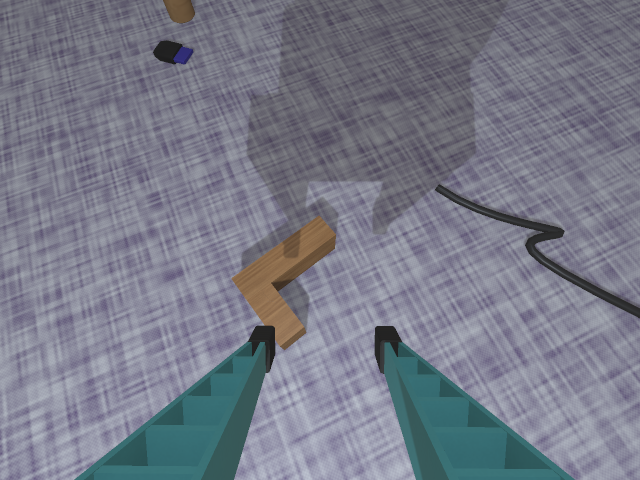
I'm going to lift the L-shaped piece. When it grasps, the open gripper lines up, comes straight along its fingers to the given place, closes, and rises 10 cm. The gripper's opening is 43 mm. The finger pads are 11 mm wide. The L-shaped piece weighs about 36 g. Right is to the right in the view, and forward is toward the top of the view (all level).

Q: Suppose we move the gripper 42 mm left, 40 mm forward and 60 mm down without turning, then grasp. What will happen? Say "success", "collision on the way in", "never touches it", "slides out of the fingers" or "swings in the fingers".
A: never touches it

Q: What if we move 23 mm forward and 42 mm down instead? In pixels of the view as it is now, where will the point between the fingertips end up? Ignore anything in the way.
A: (324, 306)

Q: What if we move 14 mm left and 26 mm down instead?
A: (297, 346)

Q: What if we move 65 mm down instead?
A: (324, 352)

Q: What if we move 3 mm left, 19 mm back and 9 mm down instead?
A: (319, 386)
